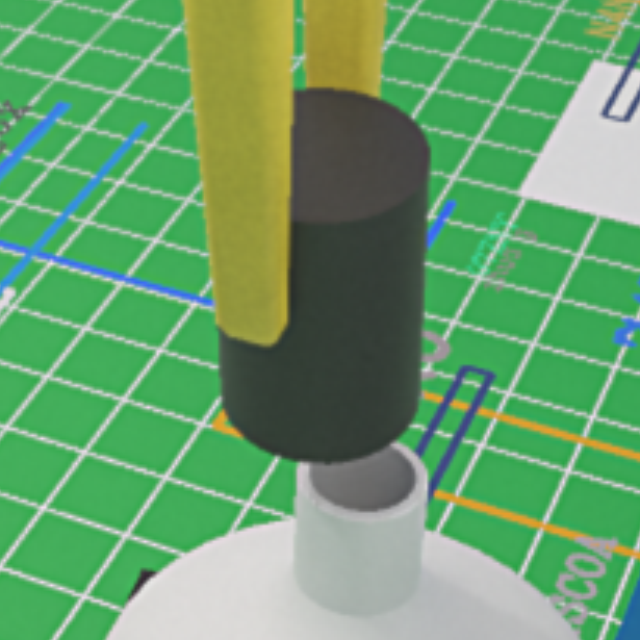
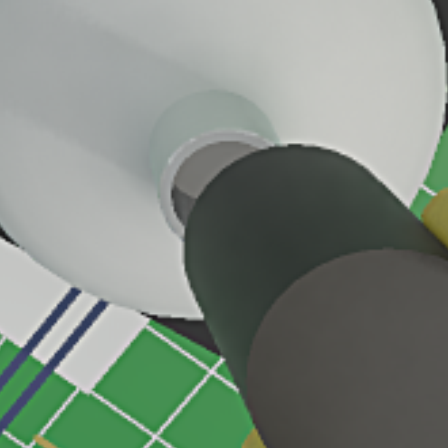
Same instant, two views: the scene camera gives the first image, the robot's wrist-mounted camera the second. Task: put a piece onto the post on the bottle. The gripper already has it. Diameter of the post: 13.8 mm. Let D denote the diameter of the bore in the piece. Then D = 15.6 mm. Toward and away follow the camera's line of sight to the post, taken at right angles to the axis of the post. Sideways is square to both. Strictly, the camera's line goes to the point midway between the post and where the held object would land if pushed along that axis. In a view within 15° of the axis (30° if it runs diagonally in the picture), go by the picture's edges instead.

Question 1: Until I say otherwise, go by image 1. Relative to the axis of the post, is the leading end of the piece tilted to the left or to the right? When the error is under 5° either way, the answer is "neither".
neither
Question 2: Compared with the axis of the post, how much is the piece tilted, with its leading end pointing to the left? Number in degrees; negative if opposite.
-2
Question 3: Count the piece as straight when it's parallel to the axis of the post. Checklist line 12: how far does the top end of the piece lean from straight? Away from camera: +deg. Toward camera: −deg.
-5°
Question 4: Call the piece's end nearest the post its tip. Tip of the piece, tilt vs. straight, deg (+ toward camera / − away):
-5°
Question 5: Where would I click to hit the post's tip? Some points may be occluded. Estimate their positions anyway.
(362, 474)
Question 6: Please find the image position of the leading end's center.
(319, 392)
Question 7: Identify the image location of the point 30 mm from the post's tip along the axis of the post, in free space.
(377, 243)
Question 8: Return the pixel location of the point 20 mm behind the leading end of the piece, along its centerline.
(320, 245)
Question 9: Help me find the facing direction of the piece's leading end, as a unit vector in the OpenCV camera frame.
[0.04, 0.80, 0.60]
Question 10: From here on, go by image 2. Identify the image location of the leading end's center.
(293, 249)
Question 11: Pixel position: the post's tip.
(228, 194)
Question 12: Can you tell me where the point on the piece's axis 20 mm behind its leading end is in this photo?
(347, 325)
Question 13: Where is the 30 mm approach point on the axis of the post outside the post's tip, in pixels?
(273, 321)
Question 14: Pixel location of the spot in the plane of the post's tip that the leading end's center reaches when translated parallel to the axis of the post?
(275, 208)
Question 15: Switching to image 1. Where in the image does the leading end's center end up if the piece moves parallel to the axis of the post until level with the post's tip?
(316, 471)
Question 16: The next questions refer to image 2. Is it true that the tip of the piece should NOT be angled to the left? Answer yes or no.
yes
